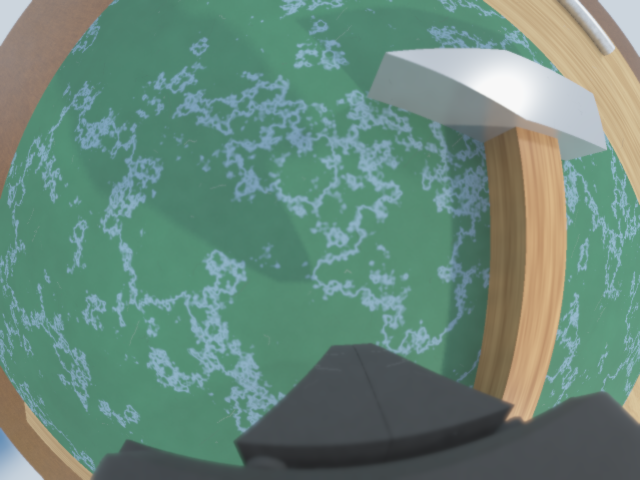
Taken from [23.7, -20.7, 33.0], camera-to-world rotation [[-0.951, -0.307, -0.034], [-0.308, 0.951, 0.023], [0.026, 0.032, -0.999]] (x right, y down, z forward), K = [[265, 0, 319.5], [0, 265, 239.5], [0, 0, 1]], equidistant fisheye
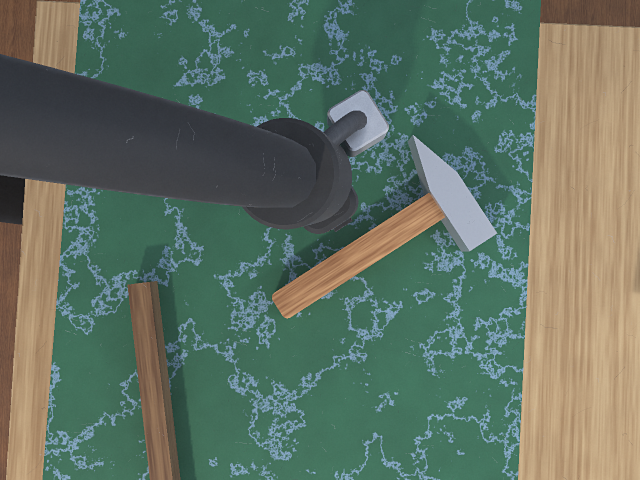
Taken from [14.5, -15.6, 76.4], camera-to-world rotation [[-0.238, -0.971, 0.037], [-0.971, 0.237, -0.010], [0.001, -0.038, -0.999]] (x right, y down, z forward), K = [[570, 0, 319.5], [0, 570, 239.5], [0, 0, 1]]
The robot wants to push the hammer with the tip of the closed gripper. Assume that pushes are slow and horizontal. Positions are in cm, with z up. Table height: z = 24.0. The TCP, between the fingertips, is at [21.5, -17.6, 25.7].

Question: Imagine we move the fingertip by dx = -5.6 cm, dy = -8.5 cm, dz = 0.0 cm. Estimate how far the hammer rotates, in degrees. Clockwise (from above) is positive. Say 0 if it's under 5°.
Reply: -27

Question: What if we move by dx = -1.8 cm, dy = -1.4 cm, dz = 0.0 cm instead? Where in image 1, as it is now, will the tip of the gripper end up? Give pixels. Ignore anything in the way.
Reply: [420, 323]
